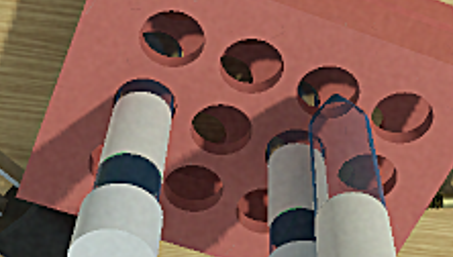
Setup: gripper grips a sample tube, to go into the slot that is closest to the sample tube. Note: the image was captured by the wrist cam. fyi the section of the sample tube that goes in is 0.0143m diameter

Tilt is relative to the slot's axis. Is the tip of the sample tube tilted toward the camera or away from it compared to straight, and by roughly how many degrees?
Away from the camera, 4.5°

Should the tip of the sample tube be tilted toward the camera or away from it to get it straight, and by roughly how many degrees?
Toward the camera, 4.5°

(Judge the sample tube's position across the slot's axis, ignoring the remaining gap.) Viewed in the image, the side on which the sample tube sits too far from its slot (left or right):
Right

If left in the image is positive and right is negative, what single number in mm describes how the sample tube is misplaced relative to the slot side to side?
-1.7 mm

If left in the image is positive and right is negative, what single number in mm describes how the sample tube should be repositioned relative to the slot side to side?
+1.7 mm

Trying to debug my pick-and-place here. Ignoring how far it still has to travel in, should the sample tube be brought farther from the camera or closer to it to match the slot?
Closer
